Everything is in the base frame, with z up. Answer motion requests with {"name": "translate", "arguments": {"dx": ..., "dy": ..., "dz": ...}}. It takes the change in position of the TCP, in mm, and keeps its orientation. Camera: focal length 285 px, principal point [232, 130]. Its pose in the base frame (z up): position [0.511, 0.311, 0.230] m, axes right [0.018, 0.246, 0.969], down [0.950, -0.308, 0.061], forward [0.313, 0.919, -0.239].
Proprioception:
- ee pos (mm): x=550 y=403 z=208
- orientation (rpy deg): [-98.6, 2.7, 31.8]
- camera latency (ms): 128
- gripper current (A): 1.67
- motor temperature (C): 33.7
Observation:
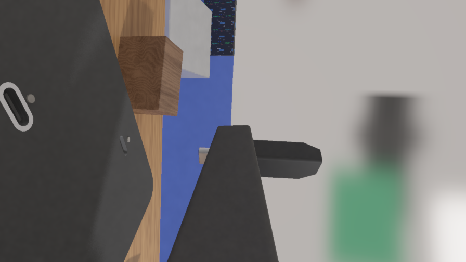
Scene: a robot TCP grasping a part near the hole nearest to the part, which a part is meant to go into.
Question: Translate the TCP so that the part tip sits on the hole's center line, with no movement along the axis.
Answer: {"name": "translate", "arguments": {"dx": -2, "dy": 6, "dz": -1}}
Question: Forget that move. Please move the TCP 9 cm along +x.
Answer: {"name": "translate", "arguments": {"dx": 90, "dy": 0, "dz": 0}}
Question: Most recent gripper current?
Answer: 1.67 A
